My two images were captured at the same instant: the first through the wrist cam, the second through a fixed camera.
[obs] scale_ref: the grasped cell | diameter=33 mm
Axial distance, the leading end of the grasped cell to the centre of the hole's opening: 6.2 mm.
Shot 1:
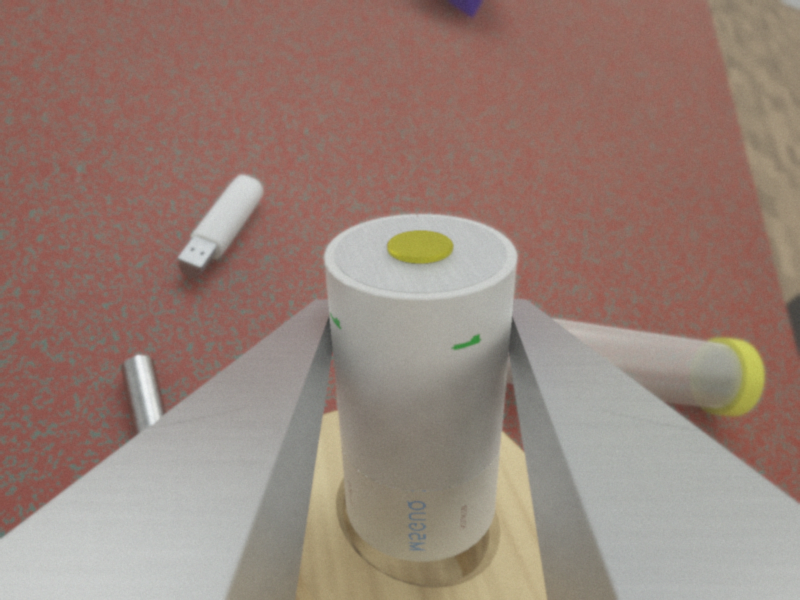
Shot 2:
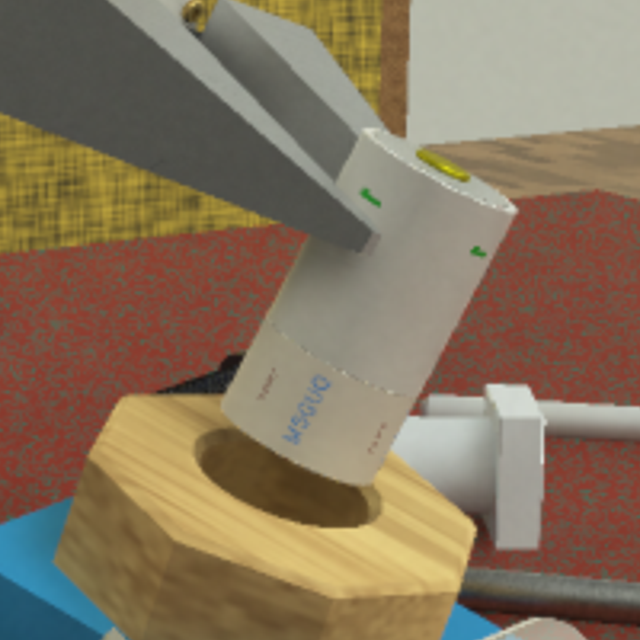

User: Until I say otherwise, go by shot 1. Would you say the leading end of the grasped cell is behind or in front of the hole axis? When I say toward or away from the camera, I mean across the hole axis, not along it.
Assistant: In front
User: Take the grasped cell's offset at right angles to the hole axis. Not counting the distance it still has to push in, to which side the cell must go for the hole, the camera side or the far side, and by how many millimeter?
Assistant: To the far side, 2.2 mm.
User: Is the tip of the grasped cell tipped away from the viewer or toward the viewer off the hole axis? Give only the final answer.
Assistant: Away
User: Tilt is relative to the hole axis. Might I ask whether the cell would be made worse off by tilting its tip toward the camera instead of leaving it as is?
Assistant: No
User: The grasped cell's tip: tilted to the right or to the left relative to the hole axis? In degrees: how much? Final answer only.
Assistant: 13 degrees right
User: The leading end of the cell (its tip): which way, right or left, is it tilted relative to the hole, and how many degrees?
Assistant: Right, 13°
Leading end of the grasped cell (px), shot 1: (420, 498)
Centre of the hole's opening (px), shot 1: (419, 511)
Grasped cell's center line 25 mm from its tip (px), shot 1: (420, 411)
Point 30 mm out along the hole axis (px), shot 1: (452, 412)
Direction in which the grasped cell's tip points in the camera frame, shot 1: [0.02, 0.86, 0.50]
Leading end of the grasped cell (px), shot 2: (295, 444)
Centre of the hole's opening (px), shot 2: (288, 477)
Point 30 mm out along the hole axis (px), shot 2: (336, 342)
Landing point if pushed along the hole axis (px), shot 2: (286, 471)
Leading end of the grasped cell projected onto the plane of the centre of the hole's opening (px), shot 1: (414, 517)
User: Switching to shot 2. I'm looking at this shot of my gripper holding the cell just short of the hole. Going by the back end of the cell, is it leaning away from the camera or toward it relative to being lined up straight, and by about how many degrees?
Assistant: Away from the camera, 11°
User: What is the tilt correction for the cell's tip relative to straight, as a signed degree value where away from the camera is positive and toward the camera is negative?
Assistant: +11°
